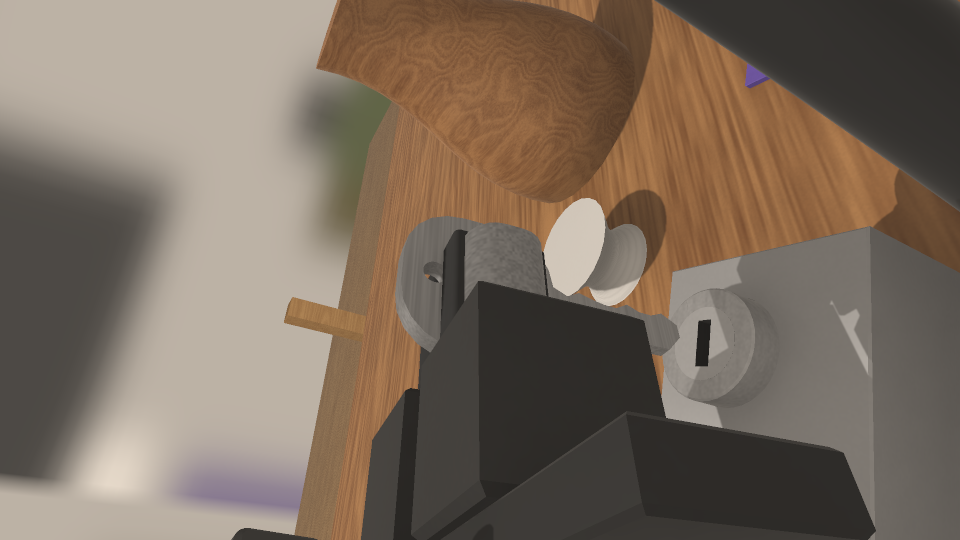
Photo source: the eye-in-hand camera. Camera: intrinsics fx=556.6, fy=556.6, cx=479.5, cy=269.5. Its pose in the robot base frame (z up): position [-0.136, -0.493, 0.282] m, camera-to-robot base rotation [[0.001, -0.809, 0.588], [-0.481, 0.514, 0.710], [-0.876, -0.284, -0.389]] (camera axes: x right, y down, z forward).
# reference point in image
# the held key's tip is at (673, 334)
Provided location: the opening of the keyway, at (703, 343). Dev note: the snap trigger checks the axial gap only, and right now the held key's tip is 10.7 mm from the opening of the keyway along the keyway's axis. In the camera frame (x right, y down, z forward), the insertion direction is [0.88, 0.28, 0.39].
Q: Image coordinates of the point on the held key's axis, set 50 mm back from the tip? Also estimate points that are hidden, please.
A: (413, 274)
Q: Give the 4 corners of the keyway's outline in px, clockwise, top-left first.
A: (698, 320), (711, 319), (708, 366), (695, 366)
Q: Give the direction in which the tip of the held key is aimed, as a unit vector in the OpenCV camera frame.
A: [0.93, 0.23, 0.30]
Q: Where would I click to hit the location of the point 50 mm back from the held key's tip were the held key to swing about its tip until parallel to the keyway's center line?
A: (426, 255)
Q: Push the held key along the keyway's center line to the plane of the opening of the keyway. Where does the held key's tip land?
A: (715, 348)
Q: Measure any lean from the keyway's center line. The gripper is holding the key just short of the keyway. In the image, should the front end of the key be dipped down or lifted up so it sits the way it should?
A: down
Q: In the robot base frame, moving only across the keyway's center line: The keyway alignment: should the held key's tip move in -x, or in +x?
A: +x
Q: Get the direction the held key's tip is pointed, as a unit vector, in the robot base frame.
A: [-0.01, -0.12, -0.99]
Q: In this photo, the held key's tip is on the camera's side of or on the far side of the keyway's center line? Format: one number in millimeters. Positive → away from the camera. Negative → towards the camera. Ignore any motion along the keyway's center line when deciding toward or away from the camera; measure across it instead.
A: -3
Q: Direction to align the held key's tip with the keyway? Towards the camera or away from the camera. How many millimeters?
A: away, 3 mm
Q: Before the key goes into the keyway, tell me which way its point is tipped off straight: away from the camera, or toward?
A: Toward
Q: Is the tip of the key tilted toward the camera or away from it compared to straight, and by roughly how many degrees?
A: Toward the camera, 5.4°
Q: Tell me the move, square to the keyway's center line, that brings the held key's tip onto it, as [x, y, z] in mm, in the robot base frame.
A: [2.2, 2.3, 0.0]
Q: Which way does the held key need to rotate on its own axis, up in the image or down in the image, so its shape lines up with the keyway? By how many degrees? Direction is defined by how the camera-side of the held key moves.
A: down, 24.2°
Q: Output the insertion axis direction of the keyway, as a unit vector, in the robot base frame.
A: [0.00, 0.00, -1.00]
